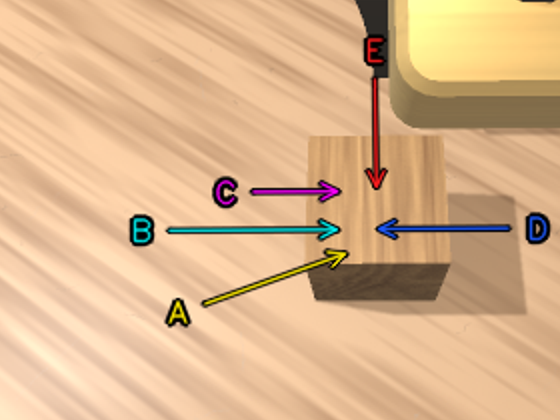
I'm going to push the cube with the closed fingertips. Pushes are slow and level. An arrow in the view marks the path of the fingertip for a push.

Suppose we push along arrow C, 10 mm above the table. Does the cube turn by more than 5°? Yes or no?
Yes
